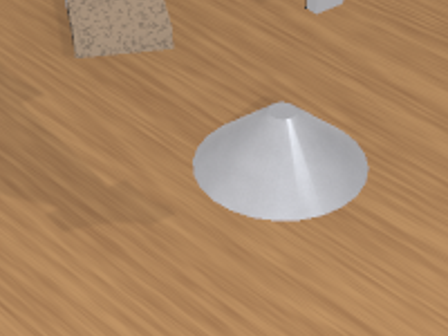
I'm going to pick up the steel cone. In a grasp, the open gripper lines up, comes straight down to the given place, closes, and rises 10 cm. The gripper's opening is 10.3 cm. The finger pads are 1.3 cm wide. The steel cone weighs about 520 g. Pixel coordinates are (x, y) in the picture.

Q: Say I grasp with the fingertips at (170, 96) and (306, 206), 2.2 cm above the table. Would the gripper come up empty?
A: Yes.
